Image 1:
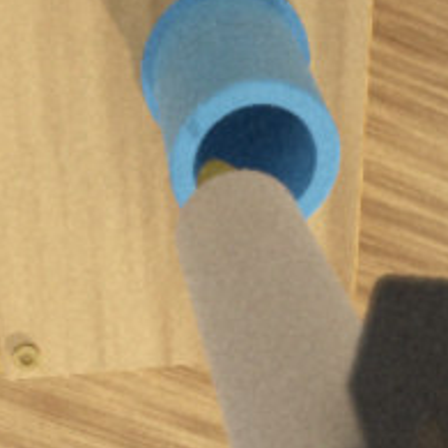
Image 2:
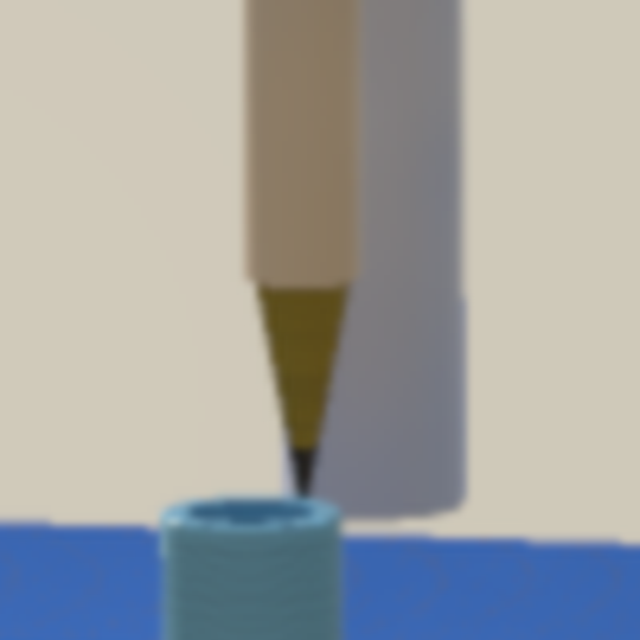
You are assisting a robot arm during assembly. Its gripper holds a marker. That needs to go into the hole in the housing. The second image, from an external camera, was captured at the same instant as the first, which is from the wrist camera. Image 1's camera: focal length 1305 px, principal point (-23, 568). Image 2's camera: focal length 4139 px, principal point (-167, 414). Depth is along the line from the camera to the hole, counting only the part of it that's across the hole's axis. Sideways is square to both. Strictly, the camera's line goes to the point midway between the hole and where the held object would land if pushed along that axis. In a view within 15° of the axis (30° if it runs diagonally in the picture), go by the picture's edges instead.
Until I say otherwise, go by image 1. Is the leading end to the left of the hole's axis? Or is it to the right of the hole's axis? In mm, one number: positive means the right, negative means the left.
-6.3
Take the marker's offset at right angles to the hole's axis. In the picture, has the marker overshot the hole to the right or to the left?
It has overshot to the left.
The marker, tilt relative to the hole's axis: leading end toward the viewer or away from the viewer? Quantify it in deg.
5° away
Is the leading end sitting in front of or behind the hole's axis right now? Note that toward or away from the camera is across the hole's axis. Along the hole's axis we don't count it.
In front
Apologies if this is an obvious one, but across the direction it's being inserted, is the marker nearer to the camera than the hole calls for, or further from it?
nearer
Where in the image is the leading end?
(208, 161)
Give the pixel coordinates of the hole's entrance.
(254, 165)
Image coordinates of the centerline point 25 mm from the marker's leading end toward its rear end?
(230, 215)
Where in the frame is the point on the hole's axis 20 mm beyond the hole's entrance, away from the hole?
(272, 221)
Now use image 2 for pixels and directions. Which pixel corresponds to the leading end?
(303, 497)
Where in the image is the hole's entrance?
(250, 511)
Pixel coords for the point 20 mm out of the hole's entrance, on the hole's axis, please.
(249, 371)
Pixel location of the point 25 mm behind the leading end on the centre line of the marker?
(302, 325)
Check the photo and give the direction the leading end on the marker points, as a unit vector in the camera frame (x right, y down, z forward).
[0.03, 0.96, 0.26]
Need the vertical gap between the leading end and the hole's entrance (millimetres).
1.9
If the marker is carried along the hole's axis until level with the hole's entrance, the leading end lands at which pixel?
(303, 511)
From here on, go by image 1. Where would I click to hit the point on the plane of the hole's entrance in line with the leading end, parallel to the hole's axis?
(207, 156)
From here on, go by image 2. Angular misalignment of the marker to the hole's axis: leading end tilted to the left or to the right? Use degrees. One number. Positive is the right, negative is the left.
0
